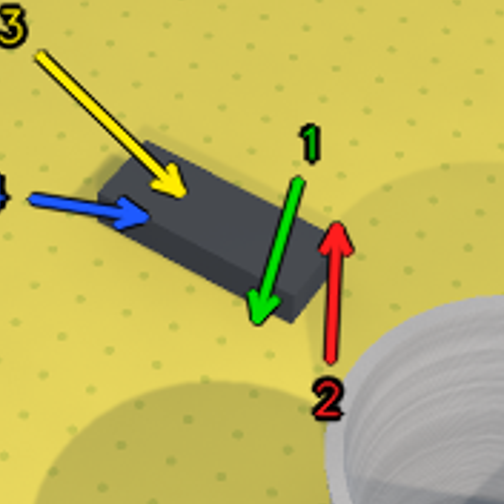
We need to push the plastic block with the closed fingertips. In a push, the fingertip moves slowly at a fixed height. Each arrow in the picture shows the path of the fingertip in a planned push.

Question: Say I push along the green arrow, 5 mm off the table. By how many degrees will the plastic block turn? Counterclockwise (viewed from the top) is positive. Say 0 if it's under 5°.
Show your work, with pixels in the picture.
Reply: The push goes from (298, 181) to (257, 318).
In the picture, it goes mostly down.
The center of mass is at (216, 229).
The push's line passes right of the center of mass.
Pushing down, right of the center of mass, turns it clockwise.
Answer: -50
